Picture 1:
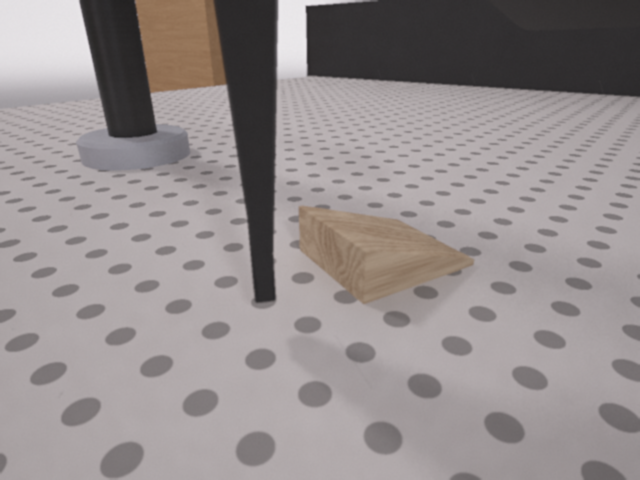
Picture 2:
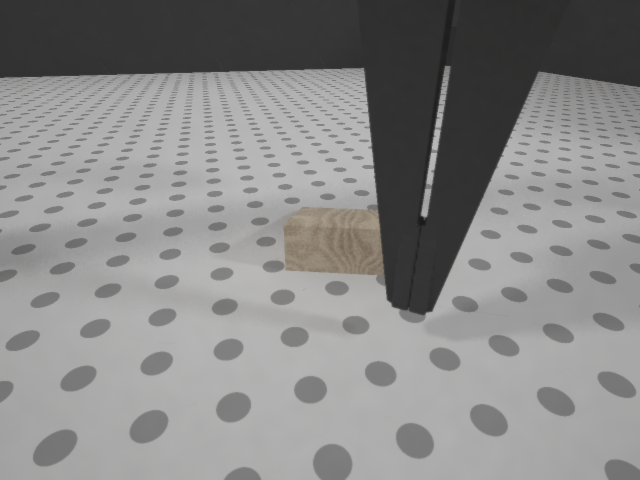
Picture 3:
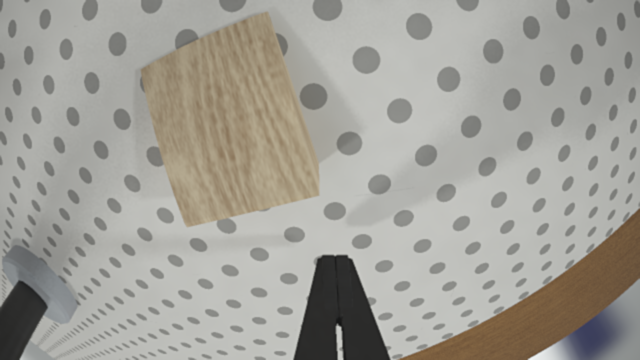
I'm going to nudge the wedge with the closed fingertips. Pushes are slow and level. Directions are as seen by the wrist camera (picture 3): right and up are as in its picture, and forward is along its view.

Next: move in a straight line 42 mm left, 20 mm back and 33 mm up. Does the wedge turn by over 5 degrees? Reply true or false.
true

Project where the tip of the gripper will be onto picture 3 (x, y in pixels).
[223, 183]

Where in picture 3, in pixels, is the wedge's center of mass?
[231, 139]

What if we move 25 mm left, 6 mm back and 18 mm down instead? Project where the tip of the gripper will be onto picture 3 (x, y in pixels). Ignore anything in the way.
[276, 301]

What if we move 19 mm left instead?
[290, 259]
